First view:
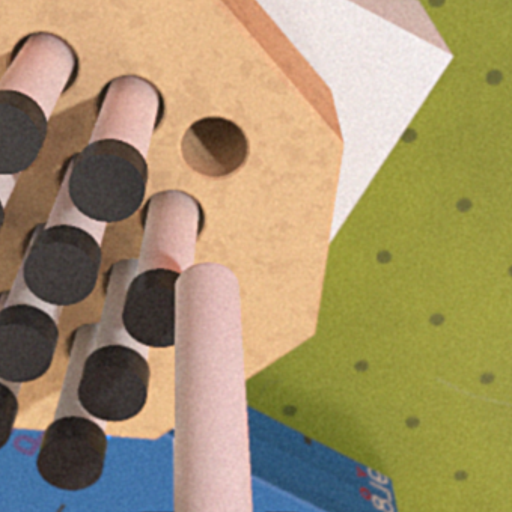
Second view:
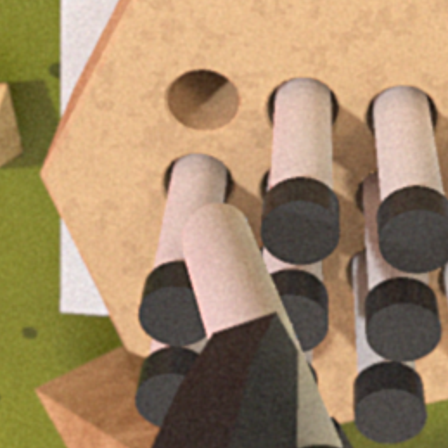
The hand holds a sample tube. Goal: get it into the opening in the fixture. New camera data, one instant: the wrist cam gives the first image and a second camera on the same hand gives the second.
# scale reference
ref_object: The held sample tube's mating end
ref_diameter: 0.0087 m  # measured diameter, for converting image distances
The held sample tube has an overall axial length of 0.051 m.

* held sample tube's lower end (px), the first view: (207, 280)
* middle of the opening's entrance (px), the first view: (213, 148)
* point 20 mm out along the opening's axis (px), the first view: (209, 206)
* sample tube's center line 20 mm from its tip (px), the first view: (210, 412)
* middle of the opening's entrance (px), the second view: (203, 102)
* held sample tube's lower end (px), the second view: (213, 231)
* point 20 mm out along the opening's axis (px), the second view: (188, 183)
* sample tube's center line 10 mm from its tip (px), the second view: (228, 274)
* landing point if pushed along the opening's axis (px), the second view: (232, 91)
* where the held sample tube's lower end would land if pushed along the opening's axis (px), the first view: (214, 174)

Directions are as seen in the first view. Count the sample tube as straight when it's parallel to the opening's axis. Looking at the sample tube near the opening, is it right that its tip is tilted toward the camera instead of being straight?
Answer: Yes

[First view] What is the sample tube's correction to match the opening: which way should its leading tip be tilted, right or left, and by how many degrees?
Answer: Right, 4 degrees

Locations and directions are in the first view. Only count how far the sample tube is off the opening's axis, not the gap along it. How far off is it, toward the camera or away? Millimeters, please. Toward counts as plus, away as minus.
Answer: -5 mm

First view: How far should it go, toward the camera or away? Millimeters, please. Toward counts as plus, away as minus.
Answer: +5 mm

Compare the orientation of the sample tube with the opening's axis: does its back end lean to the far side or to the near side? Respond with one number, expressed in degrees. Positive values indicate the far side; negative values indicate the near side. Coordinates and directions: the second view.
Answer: -13
